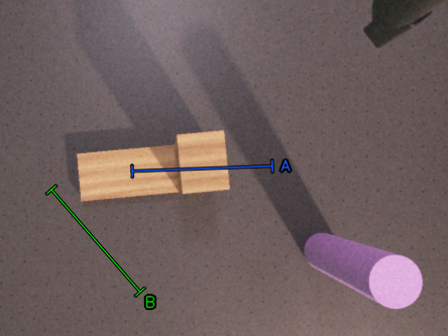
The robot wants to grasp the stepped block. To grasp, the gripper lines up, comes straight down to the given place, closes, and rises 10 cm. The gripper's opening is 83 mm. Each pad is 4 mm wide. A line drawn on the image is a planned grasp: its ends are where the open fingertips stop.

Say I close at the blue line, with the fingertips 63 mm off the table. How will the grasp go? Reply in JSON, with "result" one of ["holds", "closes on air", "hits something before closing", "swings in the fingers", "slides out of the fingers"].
{"result": "holds"}
